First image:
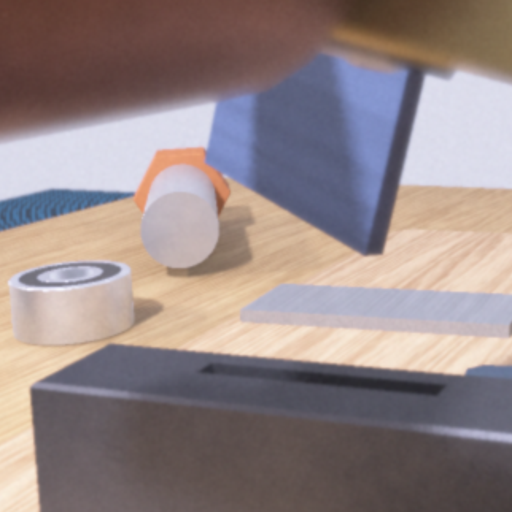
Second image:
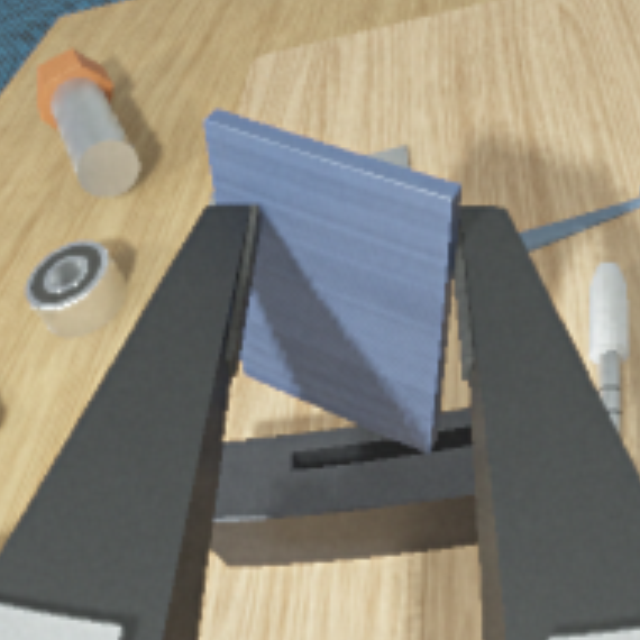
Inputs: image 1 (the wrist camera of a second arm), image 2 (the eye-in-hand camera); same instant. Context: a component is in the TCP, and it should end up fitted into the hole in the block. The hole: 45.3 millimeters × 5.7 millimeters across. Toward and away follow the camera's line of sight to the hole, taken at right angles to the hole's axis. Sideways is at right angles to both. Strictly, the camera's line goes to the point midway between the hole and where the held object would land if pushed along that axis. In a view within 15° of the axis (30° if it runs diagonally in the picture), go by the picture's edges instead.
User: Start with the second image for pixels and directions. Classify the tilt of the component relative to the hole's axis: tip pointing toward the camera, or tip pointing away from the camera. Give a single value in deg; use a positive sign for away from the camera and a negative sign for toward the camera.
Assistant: 7
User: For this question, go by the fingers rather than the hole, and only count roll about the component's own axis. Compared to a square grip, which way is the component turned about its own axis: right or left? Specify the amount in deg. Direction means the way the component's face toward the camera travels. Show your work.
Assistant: Across its tip, its midline runs from [248, 369] to [433, 446]
Square in the fingers, that would run from [233, 404] to [442, 408]
So it's rolled about 26° left
Answer: 26 degrees left
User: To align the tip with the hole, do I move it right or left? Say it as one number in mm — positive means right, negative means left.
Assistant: 3.6
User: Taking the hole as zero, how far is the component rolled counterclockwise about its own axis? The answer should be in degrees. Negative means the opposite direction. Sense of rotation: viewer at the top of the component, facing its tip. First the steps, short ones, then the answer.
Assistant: Across its tip, its midline runs from [248, 369] to [433, 446]
Matched to the hole, that would run from [233, 404] to [442, 408]
So it's rolled about 26° clockwise
Answer: -26
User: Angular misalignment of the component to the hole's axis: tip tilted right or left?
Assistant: Left
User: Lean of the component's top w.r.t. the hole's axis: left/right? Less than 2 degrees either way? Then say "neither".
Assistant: Right
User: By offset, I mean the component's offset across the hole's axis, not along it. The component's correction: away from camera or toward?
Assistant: Away from the camera.
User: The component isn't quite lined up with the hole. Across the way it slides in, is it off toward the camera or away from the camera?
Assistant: toward
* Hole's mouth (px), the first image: [317, 378]
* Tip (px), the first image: [286, 205]
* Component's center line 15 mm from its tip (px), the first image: [304, 118]
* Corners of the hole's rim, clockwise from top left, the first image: [196, 372], [211, 362], [447, 384], [437, 396]
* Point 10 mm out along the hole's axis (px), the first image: [314, 322]
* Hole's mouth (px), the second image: [380, 450]
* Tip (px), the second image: [337, 408]
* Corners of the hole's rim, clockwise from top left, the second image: [292, 451], [472, 425], [473, 445], [290, 470]
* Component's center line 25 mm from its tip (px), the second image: [333, 333]
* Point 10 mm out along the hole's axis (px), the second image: [368, 429]
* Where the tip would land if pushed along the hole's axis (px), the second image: [379, 479]
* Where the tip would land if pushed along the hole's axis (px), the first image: [296, 394]
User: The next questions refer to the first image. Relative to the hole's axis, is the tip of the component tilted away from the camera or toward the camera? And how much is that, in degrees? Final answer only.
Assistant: 7 degrees away
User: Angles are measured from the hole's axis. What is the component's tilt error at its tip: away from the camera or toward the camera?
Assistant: The tip is off by 7° away from the camera.
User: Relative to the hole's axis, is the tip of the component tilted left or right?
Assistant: Left
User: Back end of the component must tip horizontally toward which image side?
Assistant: Left
